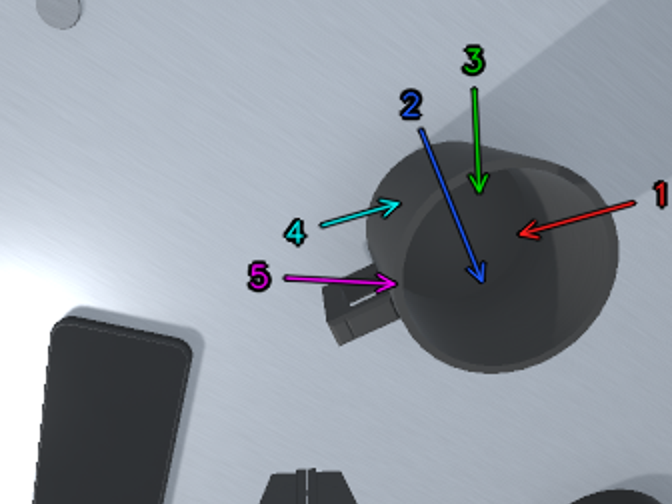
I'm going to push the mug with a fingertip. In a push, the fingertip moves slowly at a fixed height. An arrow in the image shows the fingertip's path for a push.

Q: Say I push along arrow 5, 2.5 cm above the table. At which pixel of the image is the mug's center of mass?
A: (455, 247)

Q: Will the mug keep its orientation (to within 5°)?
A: No
